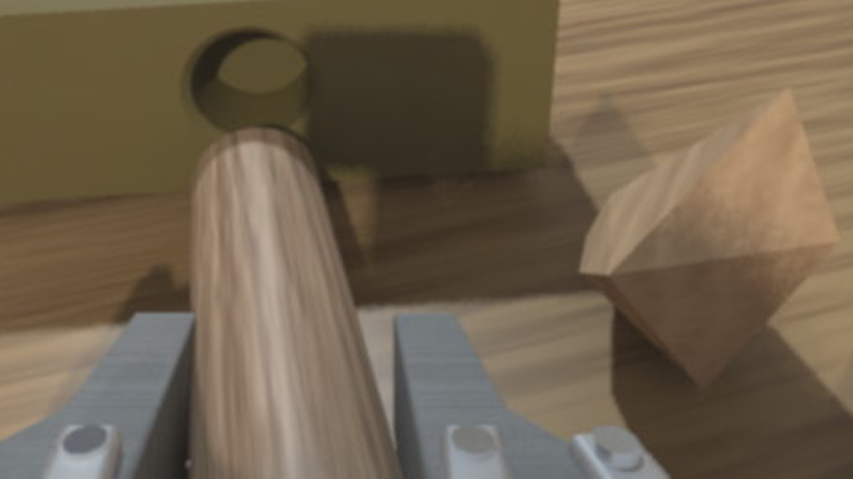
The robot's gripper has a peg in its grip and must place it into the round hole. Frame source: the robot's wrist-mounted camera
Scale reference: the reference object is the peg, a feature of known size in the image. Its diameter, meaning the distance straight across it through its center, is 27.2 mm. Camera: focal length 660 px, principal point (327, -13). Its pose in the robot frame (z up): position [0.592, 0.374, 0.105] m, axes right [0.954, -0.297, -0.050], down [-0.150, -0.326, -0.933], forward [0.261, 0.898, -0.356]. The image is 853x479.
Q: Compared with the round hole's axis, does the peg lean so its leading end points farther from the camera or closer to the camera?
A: Farther
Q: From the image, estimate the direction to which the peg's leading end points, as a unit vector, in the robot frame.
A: [0.12, 0.99, -0.01]
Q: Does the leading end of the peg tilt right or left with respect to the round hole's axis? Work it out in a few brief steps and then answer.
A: Leading end at (254, 176)
50 mm back along its center line: (280, 374)
If it were straight, that would be at (231, 382)
The difference has a component of 47.8 px right
At about 6.61 px/mm, that's 47.8 / 6.61 = 7.2 mm
Its tail end leans asin(7.2 / 50) = 8° that way, so its leading end points left
Answer: Left
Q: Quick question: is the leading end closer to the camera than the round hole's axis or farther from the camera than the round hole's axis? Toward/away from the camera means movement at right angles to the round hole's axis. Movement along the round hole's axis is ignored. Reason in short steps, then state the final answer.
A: Leading end at (254, 176), round hole at (250, 90)
Gap along the axis ≈ 8.8 mm
Pushed straight in, it lands at (256, 153)
Its miss has a component of 61.5 px farther from the camera
Scale that way ≈ 3.76 px/mm
Offset = 61.5 / 3.76 = 16.4 mm
Answer: Farther
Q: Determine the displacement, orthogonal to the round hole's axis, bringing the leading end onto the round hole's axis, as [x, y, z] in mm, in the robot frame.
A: [0.2, -0.1, 16.7]
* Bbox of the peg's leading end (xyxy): [201, 131, 305, 219]
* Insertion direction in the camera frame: [-0.04, -0.35, 0.93]
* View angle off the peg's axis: 36°
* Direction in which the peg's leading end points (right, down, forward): [-0.18, -0.34, 0.92]
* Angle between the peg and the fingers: 23°
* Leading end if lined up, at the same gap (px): (247, 111)
